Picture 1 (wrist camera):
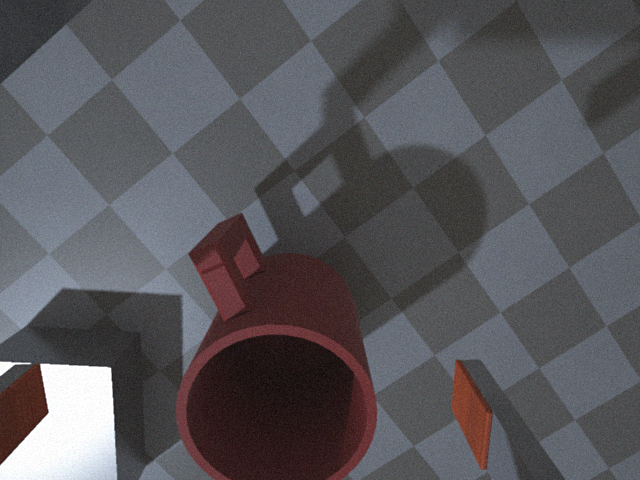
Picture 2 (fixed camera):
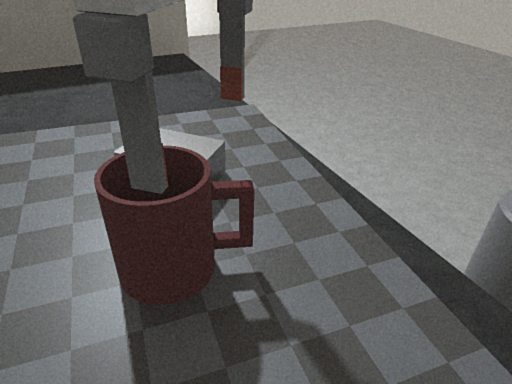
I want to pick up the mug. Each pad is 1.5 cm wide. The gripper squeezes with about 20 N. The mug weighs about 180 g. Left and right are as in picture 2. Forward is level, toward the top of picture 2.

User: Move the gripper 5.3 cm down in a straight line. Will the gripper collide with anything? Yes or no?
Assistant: No
